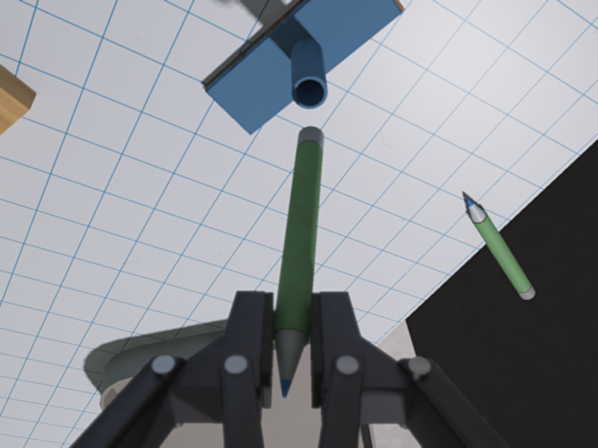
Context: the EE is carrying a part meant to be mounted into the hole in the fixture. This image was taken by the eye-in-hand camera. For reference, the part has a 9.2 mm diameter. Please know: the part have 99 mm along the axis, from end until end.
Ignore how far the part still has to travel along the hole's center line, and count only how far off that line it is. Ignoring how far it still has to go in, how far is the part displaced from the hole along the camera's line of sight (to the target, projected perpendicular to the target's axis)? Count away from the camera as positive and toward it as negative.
+10.2 mm
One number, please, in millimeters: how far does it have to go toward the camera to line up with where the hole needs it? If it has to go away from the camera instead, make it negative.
+10.2 mm
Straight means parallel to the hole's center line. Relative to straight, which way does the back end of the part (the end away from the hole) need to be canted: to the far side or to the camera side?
Camera side
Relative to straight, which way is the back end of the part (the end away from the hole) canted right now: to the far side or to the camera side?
Far side
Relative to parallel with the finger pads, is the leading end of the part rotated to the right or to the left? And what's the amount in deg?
4° right
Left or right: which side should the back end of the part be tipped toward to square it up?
Right
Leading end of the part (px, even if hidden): (311, 135)
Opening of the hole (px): (309, 93)
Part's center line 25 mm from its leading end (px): (306, 181)
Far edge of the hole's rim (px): (310, 106)
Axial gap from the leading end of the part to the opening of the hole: 11.8 mm
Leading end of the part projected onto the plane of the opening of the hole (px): (310, 119)
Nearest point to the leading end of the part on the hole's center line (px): (310, 108)
